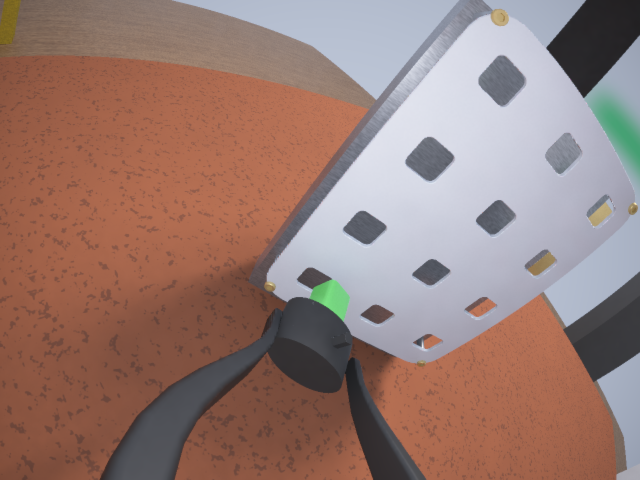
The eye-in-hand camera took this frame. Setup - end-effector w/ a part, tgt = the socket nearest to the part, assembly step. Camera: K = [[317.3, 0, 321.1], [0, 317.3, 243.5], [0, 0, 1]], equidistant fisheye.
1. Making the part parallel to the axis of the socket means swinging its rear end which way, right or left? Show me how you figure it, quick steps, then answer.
Tip at [331, 293]
30 mm back along its center line: [314, 341]
If it were straight, that would be at [322, 346]
The difference has a component of 9.1 px left
At about 2.49 px/mm, that's 9.1 / 2.49 = 3.7 mm
Its rear end leans asin(3.7 / 30) = 7° that way, so its tip points right
Answer: Right
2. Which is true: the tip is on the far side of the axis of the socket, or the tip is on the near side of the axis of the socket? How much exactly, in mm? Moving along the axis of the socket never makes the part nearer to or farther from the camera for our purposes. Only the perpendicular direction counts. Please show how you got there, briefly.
Tip at [331, 293], socket at [314, 281]
Gap along the axis ≈ 7.8 mm
Pushed straight in, it lands at [333, 281]
Its miss has a component of 3.9 px to the near side
Scale that way ≈ 1.43 px/mm
Offset = 3.9 / 1.43 = 2.7 mm
Answer: Near side, 2.7 mm
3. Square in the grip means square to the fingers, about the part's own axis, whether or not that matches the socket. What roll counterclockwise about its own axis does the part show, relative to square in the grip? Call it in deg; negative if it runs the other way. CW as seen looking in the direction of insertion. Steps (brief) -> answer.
Across its tip, its midline runs from [323, 283] to [340, 303]
Square in the fingers, that would run from [320, 285] to [343, 301]
So it's rolled about 18° clockwise
Answer: -18
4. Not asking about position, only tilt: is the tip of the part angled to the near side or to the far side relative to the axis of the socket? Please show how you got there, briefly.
Tip at [331, 293]
30 mm back along its center line: [314, 341]
If it were straight, that would be at [322, 346]
The difference has a component of 2.8 px to the near side
At about 1.33 px/mm, that's 2.8 / 1.33 = 2.1 mm
Its rear end leans asin(2.1 / 30) = 4° that way, so its tip points to the far side
Answer: Far side
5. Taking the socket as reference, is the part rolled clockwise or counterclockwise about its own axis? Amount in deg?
Clockwise, 18°
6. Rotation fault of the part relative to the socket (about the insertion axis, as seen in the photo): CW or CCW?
CW
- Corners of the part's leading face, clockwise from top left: [312, 288], [334, 278], [351, 298], [329, 307]
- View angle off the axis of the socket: 46°
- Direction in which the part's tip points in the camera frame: [0.25, -0.53, 0.81]
